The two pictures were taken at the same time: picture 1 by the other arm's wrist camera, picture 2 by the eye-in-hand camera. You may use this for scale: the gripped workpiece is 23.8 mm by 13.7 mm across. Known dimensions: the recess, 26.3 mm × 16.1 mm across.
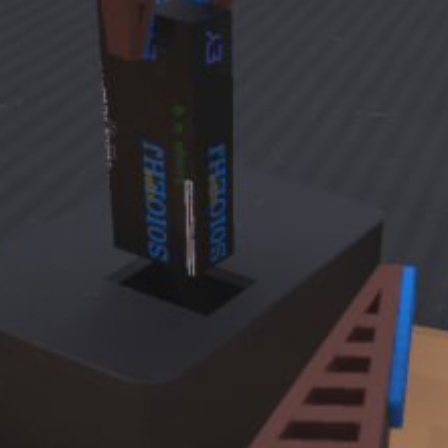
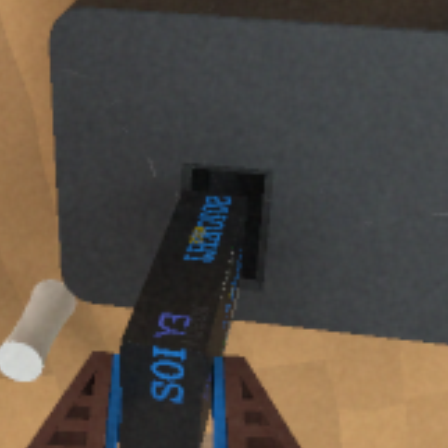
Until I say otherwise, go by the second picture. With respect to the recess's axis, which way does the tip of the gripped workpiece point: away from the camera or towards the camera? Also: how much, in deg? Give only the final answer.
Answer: 0°
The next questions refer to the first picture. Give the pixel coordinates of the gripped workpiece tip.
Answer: (174, 250)
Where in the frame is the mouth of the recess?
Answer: (181, 279)
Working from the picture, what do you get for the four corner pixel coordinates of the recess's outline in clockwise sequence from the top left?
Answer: (114, 277), (158, 251), (246, 281), (206, 310)
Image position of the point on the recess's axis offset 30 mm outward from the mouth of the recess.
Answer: (177, 165)
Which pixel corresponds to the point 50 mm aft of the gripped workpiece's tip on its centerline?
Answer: (166, 43)
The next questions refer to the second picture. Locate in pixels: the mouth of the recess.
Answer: (223, 229)
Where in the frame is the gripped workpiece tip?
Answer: (211, 243)
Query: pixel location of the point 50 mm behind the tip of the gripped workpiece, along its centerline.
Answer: (169, 376)
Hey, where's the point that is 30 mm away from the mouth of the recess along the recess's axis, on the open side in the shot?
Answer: (203, 297)
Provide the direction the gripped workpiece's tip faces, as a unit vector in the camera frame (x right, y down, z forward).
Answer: [0.19, -0.57, 0.80]
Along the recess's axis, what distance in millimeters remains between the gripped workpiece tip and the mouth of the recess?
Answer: 8.5 mm
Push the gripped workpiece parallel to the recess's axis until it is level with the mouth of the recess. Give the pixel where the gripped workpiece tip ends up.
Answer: (217, 226)
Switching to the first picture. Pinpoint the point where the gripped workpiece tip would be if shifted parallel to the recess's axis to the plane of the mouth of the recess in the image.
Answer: (175, 281)
